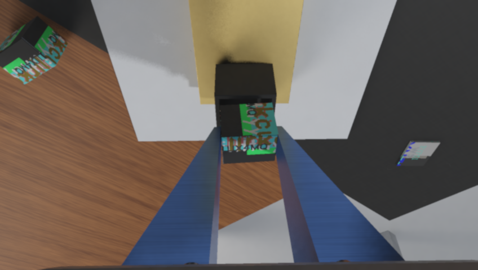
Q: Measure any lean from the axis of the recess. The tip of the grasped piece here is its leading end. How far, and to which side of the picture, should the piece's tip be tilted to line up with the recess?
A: 3° to the right
